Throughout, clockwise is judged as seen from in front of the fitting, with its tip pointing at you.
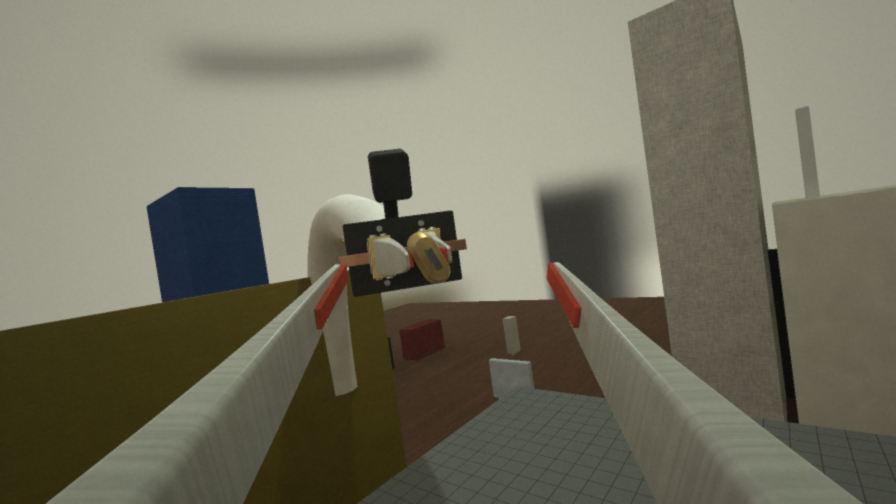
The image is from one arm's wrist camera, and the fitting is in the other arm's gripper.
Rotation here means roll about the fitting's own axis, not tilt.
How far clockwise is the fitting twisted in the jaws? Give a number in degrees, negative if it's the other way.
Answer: -23
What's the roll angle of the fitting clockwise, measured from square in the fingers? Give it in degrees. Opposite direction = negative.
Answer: -23
